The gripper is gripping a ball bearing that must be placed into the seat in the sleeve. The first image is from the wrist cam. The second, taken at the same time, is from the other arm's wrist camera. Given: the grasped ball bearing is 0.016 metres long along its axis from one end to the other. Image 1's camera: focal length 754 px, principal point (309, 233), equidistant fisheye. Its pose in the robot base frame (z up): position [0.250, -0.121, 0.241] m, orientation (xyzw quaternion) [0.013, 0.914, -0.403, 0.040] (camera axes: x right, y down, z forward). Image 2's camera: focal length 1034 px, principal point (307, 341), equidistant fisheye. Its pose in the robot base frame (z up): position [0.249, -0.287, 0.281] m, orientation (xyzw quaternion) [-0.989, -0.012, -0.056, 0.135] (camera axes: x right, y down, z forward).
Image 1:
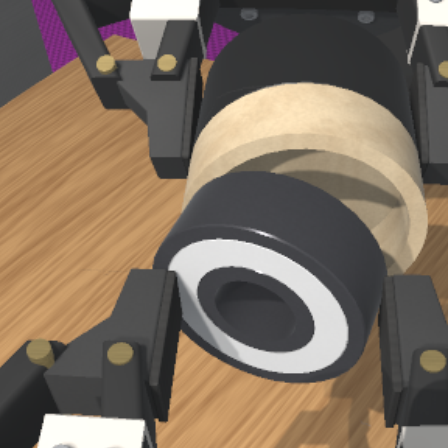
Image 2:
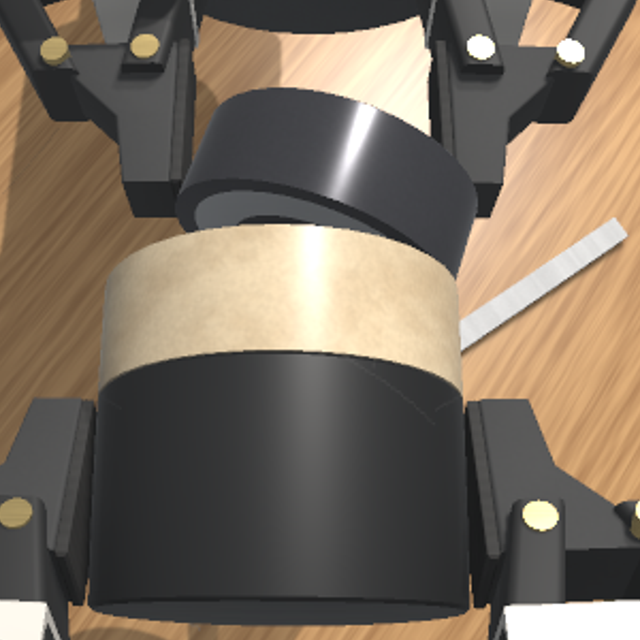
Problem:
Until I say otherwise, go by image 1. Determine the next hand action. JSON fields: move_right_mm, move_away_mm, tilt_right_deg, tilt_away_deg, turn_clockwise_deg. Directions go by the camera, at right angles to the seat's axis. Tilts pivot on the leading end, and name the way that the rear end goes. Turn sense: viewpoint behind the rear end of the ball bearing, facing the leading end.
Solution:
{"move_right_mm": 4.4, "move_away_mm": -0.4, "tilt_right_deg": 18, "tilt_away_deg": 1, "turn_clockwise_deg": 0}
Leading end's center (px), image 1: (282, 256)
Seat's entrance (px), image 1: (304, 230)
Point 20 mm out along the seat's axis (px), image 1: (303, 303)
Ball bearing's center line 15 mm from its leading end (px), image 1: (256, 309)
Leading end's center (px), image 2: (310, 255)
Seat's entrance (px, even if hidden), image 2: (281, 299)
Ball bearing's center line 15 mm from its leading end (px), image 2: (340, 173)
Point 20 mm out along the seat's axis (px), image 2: (282, 182)
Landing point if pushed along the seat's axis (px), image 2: (310, 300)
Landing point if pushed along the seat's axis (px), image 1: (283, 231)
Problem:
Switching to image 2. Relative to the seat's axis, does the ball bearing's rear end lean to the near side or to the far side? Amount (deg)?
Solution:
Near side, 1 degree
